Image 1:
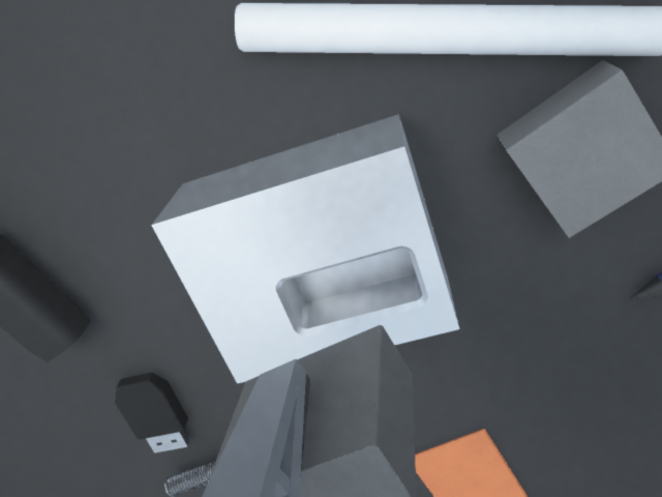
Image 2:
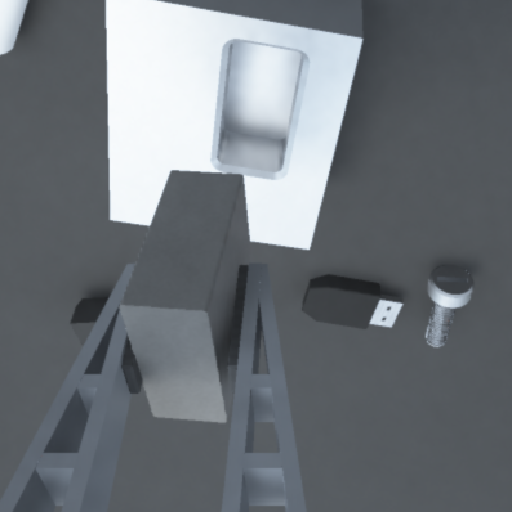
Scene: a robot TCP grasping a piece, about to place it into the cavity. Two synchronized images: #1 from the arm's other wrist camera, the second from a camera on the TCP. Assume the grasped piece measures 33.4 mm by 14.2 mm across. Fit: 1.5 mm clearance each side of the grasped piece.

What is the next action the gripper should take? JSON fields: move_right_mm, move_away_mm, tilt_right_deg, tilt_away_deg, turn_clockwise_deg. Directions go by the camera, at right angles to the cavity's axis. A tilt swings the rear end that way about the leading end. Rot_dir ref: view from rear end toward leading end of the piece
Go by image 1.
{"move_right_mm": 4.4, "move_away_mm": 3.2, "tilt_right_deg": 3, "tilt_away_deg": 3, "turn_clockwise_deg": 11}
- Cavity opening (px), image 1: (351, 293)
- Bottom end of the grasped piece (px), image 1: (327, 378)
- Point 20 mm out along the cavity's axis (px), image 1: (349, 337)
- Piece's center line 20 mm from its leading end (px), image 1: (315, 448)
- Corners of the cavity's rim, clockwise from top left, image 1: (278, 284), (407, 249), (424, 301), (300, 333)
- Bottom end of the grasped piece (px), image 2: (215, 233)
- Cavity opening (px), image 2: (257, 115)
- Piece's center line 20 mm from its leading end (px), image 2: (194, 310)
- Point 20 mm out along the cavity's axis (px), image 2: (249, 167)
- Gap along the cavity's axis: 39 mm
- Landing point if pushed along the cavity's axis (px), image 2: (237, 121)
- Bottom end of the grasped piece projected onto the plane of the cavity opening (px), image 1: (336, 282)
